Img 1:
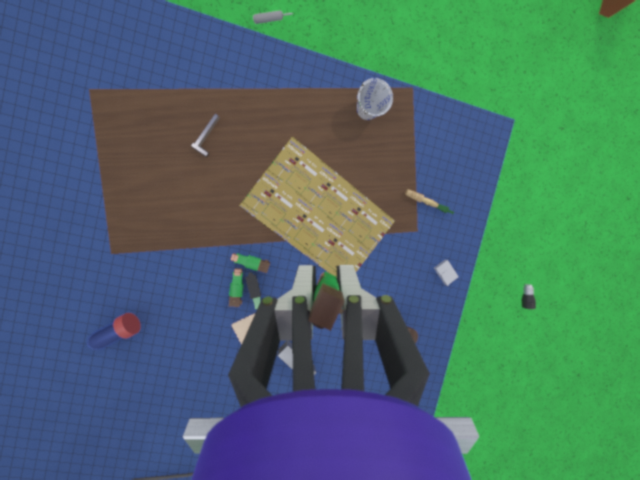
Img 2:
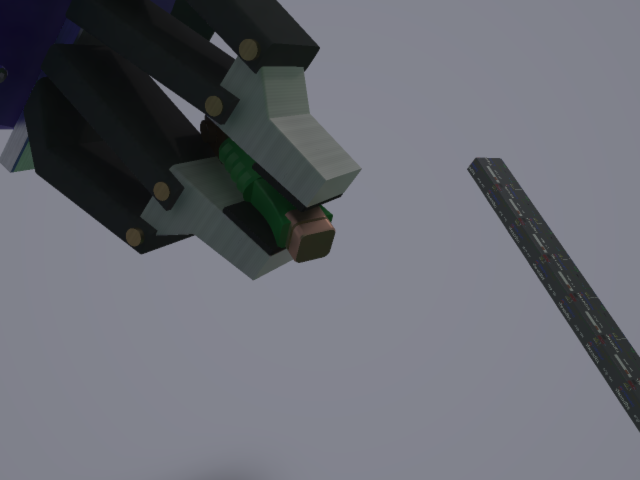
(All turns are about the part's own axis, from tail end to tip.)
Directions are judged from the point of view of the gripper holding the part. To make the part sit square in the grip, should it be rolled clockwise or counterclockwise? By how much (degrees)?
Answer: 25.5° counterclockwise
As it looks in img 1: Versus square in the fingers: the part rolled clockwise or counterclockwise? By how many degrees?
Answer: 25.5° clockwise
